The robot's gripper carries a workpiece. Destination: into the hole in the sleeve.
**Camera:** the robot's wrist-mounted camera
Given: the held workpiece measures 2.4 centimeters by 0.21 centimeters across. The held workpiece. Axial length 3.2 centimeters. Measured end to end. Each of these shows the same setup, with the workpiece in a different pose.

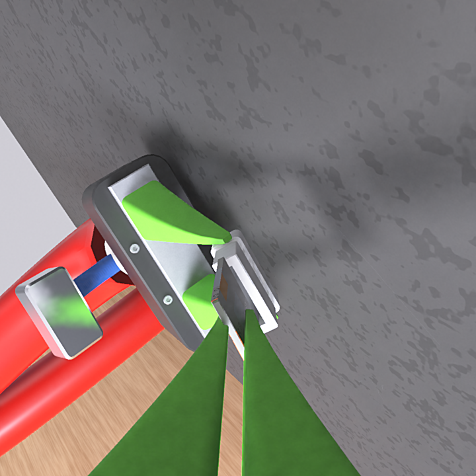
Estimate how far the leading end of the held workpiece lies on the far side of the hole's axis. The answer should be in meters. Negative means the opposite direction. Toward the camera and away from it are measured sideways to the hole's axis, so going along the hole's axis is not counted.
-0.0049

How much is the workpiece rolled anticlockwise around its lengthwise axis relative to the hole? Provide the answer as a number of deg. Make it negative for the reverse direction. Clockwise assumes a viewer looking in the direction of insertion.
-2

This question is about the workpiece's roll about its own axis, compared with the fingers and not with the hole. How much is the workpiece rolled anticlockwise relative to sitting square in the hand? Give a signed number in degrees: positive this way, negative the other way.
+30

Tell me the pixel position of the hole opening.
(245, 296)

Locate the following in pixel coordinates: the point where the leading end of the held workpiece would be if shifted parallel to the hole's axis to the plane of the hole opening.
(237, 283)

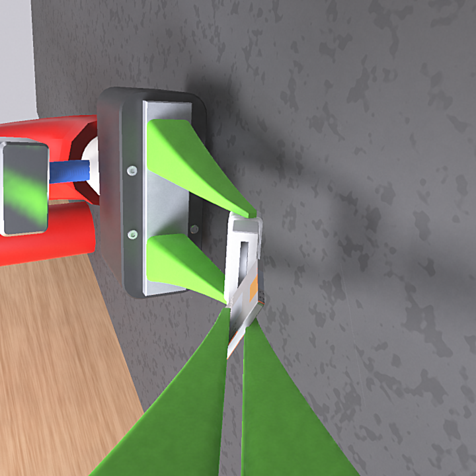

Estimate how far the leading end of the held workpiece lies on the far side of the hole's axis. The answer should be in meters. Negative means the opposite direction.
+0.0027

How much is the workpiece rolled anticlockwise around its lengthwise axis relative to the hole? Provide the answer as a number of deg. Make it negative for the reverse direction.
-27

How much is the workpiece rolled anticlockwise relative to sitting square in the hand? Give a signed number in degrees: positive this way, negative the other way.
-27

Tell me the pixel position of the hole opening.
(242, 275)

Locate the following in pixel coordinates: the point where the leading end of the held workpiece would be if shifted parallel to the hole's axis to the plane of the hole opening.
(241, 283)

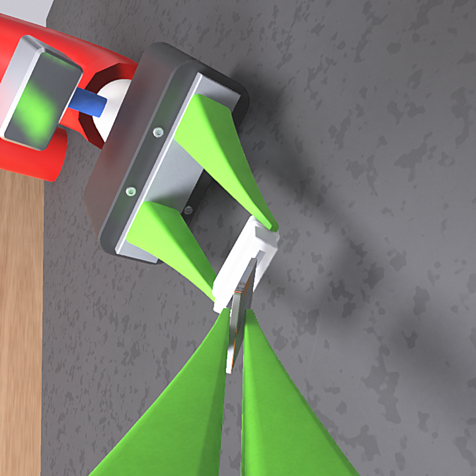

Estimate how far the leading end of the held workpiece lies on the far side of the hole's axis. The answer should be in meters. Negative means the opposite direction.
+0.0011

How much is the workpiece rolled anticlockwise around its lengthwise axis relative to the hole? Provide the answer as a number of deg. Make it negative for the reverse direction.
+21

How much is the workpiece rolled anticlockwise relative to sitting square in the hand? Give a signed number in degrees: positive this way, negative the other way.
-3

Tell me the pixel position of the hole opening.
(245, 280)

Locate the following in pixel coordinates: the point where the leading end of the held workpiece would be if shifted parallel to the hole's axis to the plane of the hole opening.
(249, 283)

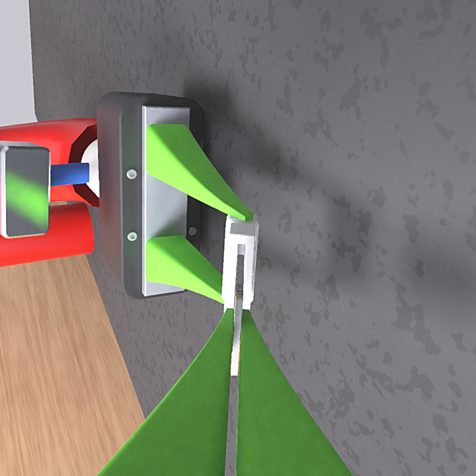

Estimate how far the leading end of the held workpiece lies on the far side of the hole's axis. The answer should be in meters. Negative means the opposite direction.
0.0000

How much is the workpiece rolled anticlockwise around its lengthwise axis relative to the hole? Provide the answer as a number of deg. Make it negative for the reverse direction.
0

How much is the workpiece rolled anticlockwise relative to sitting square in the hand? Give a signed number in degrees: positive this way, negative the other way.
0

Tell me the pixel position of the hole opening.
(239, 276)

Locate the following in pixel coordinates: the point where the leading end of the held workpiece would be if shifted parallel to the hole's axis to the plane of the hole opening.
(239, 276)

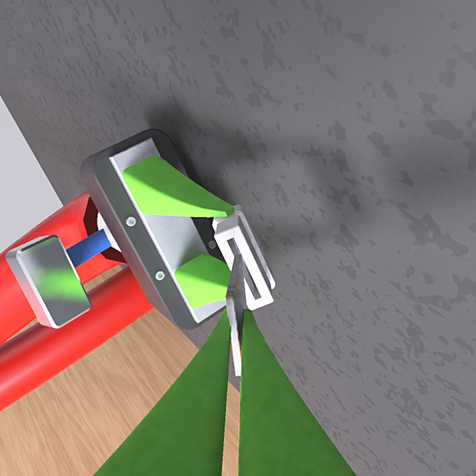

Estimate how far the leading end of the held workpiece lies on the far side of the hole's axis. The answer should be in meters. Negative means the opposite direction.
+0.0030

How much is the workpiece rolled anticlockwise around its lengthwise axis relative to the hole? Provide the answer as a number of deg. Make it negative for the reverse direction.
-17

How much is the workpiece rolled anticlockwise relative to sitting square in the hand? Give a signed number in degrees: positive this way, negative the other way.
+10

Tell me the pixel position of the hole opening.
(244, 269)

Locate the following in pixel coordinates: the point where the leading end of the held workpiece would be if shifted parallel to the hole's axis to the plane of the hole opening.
(242, 277)

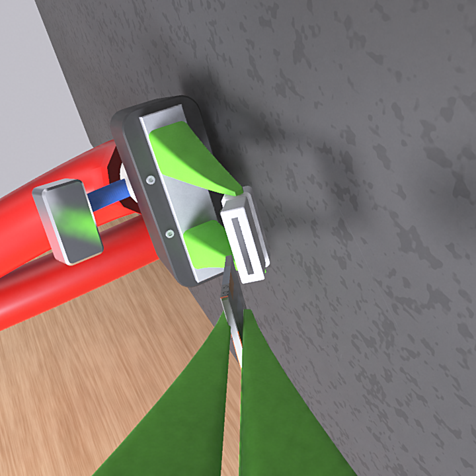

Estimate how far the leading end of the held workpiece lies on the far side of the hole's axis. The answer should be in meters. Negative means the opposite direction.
+0.0023

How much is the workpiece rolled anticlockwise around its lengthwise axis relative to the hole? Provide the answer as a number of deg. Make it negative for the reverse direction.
-1

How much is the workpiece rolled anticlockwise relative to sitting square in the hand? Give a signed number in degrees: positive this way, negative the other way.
+18

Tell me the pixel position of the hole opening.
(242, 246)

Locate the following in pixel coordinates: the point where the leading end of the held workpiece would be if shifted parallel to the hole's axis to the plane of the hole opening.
(245, 252)

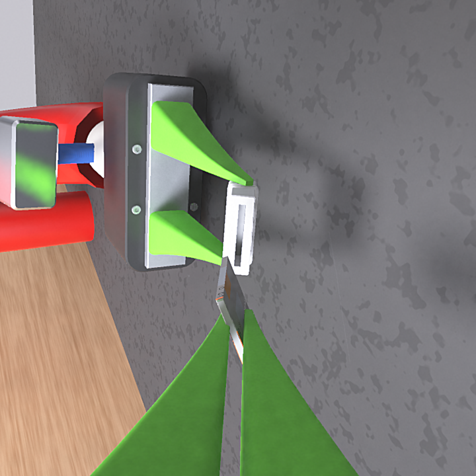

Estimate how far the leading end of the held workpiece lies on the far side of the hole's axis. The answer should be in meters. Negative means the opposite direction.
+0.0102

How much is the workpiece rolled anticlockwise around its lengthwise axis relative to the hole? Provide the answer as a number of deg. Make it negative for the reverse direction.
+25

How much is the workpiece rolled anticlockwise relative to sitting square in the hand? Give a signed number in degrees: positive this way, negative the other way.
+24

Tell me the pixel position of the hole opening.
(239, 236)

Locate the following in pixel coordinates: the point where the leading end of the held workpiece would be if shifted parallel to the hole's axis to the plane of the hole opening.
(238, 261)

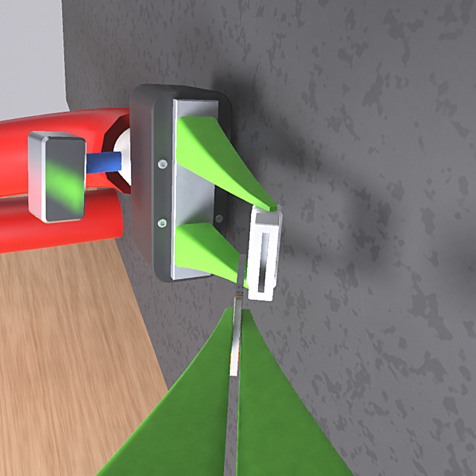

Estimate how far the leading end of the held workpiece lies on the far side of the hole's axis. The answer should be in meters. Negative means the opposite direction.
0.0000

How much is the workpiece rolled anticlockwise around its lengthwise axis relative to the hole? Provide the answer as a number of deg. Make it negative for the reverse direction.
0

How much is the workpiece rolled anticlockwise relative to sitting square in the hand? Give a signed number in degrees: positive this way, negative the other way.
0

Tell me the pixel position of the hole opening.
(263, 263)

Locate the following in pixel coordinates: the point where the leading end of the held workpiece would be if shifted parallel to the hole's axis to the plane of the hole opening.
(244, 261)
